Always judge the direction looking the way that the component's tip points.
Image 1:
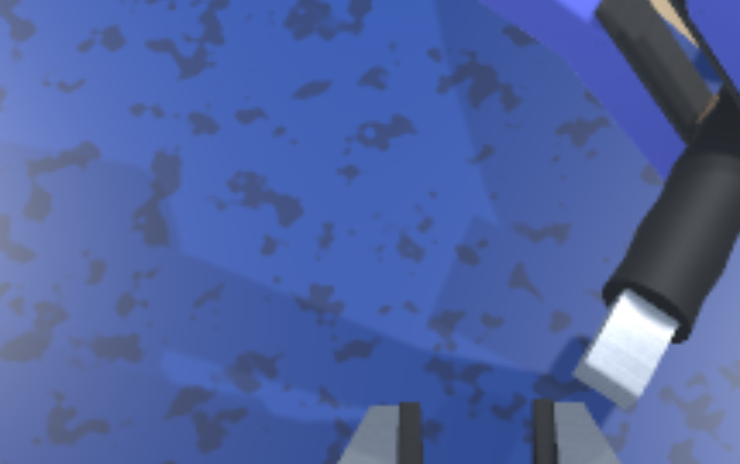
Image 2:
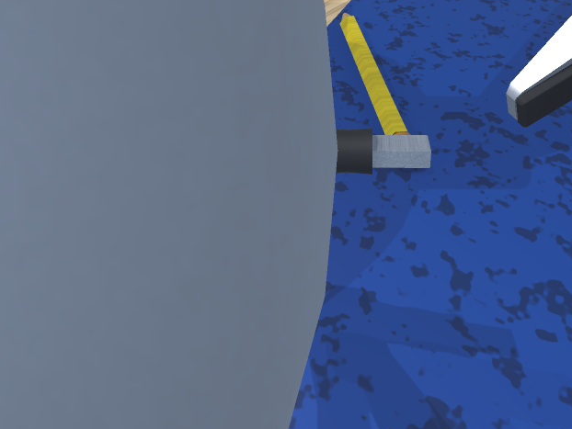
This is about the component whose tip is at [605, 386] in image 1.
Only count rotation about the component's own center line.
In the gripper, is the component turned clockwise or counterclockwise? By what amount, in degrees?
28° clockwise
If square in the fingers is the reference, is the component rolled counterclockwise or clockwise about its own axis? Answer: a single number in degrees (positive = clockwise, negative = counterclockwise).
28
